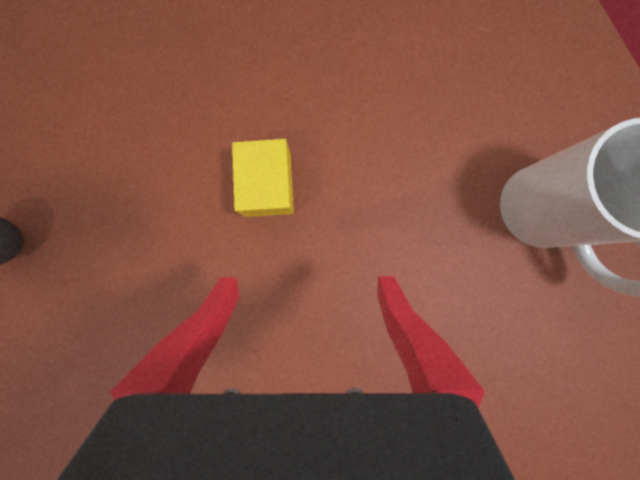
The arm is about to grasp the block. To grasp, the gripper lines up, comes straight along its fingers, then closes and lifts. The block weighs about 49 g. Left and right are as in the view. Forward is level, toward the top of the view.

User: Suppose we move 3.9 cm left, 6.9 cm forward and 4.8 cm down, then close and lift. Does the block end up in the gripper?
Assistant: Yes.

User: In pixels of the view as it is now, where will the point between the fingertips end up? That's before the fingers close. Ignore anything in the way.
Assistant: (258, 184)

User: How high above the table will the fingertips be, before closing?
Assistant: 2.6 cm
